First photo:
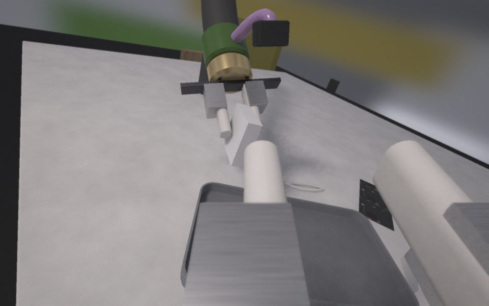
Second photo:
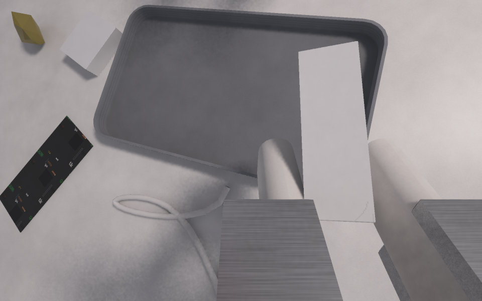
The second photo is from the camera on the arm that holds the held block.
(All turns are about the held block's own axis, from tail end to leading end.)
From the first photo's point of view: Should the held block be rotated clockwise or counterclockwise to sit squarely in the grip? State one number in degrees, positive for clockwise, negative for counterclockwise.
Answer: -19

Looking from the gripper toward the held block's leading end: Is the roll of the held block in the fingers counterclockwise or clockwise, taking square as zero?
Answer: Counterclockwise

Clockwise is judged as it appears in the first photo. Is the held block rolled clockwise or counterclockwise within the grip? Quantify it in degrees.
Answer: Clockwise, 19°

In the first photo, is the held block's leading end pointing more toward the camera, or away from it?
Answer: Toward
